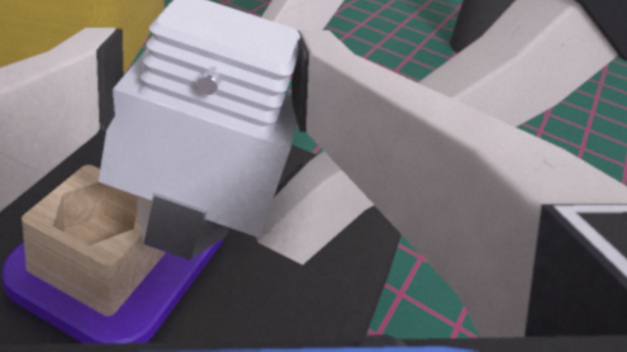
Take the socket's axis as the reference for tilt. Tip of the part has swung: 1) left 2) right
1

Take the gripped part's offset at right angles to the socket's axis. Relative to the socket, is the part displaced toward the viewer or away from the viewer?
Toward the viewer

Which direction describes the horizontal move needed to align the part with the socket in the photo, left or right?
Left

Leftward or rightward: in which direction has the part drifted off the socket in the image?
Rightward

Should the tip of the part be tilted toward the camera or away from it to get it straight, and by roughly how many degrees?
Toward the camera, 2°

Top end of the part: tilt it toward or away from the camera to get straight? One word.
away

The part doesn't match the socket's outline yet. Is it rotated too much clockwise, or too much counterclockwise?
It's rotated too much counterclockwise.

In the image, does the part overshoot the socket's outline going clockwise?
No.

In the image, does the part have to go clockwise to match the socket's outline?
Yes.
